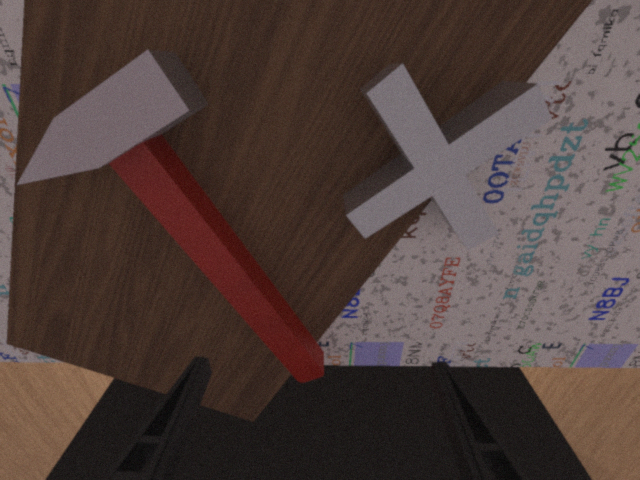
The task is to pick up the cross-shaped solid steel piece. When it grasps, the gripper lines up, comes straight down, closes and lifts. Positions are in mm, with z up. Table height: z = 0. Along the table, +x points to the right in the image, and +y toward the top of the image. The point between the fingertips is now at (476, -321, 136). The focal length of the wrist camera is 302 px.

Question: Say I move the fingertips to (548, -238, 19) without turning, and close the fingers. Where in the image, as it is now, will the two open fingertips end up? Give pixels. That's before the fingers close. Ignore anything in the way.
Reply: (380, 88) and (522, 90)

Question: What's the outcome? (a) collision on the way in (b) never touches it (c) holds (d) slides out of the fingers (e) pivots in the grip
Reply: a

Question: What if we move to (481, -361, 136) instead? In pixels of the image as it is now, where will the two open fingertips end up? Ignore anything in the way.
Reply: (238, 426) and (423, 430)
